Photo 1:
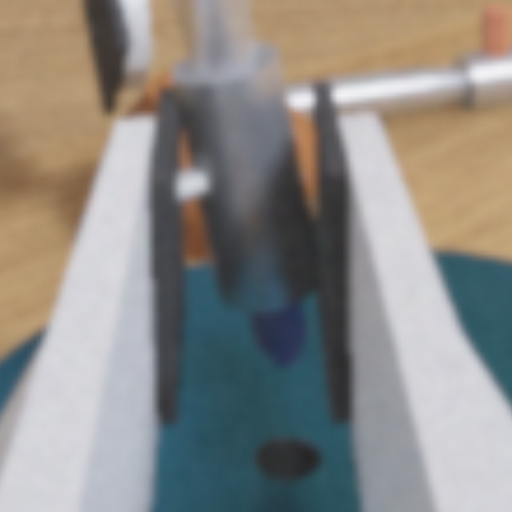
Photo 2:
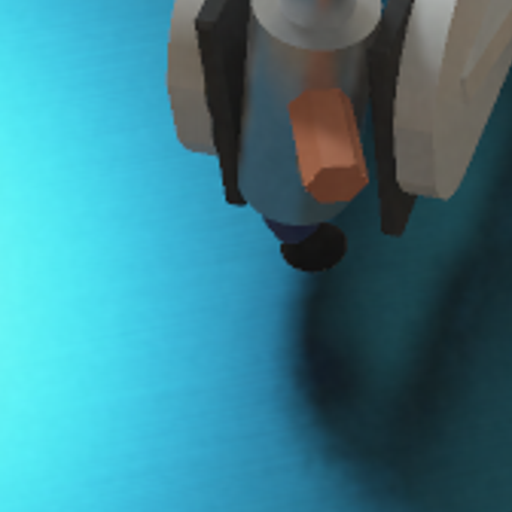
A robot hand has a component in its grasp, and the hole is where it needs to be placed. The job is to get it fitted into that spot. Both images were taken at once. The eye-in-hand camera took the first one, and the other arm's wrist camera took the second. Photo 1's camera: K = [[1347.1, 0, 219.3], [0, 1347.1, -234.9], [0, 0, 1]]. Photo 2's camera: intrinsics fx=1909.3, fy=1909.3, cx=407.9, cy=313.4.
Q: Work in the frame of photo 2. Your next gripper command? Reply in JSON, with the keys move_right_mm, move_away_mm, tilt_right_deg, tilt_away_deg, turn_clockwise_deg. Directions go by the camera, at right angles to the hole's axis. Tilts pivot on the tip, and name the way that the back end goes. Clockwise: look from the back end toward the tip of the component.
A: {"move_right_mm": 1.9, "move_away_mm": 3.9, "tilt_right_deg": -9, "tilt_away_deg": 5, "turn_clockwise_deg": 0}

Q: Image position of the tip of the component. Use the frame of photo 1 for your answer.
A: [286, 358]

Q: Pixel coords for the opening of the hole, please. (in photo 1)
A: [288, 458]

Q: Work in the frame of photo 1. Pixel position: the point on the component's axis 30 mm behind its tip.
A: [221, 47]

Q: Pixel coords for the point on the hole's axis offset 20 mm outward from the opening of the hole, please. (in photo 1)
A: [283, 246]

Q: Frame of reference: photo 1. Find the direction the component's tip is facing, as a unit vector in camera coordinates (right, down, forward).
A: [0.20, 0.97, 0.11]

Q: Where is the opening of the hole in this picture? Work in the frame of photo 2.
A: [314, 246]

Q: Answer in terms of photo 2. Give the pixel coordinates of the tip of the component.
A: [290, 232]

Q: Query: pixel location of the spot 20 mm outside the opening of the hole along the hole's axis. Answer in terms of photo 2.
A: [294, 89]

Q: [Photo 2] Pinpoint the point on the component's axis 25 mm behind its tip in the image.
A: [313, 34]

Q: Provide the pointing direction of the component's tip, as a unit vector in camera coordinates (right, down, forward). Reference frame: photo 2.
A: [-0.12, 0.57, 0.82]

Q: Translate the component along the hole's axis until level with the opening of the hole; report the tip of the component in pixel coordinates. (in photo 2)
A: [297, 281]

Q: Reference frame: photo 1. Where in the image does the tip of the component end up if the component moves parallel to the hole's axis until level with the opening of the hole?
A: [287, 428]
